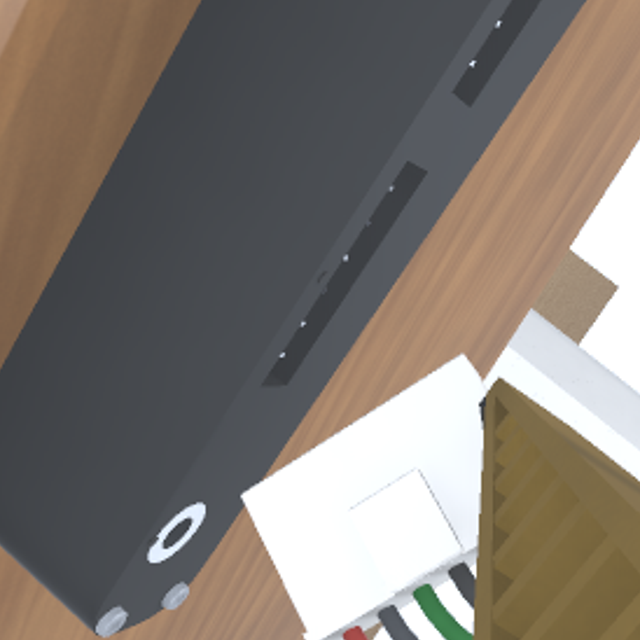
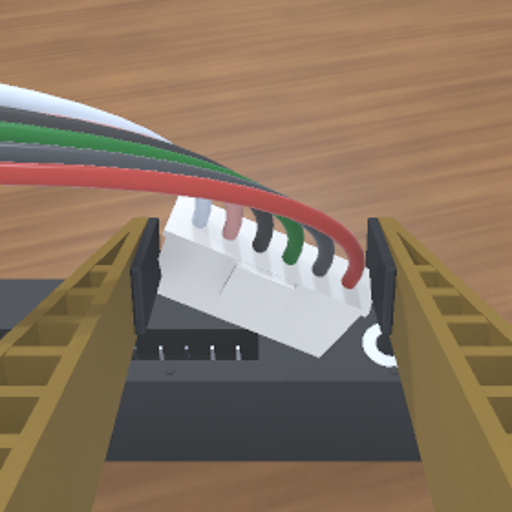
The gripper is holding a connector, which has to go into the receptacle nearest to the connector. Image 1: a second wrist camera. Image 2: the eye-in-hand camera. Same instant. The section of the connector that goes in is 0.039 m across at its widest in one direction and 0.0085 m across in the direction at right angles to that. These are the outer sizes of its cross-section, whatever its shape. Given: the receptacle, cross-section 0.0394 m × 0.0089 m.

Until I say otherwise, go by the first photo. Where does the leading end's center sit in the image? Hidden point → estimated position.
(359, 431)
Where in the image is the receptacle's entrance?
(342, 280)
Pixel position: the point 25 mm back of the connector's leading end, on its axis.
(436, 574)
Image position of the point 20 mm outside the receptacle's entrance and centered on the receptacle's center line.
(444, 362)
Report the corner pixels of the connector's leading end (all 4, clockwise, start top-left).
(239, 493), (462, 351), (476, 370), (264, 504)
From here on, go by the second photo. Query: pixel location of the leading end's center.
(239, 307)
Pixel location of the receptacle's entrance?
(172, 344)
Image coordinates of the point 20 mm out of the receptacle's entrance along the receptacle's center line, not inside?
(164, 287)
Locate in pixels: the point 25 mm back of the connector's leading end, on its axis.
(273, 253)
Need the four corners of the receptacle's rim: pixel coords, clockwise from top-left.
(90, 328), (258, 328), (258, 360), (84, 360)
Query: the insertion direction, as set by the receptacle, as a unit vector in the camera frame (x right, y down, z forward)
[0.00, 0.70, 0.71]
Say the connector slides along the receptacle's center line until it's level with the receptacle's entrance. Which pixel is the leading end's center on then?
(241, 352)
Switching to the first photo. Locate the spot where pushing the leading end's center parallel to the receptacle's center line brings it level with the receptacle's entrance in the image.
(280, 365)
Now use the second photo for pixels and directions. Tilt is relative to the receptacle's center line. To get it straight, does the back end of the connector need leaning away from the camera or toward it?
Away from the camera
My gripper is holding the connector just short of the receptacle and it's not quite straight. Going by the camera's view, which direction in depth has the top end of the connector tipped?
Toward the camera
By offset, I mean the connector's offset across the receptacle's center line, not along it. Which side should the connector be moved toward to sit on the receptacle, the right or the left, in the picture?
left
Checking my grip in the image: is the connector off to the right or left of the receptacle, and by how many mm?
Right, 15.4 mm
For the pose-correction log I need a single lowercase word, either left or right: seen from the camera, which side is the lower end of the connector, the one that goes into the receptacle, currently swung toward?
left
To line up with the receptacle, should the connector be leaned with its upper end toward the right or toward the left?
Its upper end should be leaned toward the left.
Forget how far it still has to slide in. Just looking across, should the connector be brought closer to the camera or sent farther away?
farther away
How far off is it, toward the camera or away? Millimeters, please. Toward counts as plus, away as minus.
+4.2 mm
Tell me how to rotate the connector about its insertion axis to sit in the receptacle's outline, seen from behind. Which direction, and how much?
Counterclockwise, 14 degrees
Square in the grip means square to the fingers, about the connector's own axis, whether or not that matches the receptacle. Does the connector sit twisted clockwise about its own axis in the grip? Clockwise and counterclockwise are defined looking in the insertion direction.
yes
